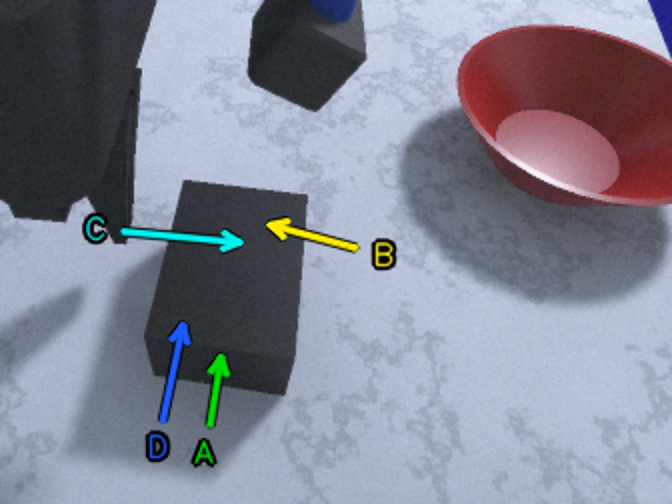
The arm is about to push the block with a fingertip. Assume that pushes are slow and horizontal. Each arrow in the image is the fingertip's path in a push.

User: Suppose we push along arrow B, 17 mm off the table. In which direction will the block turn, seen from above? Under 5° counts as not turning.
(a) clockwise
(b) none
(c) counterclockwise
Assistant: c
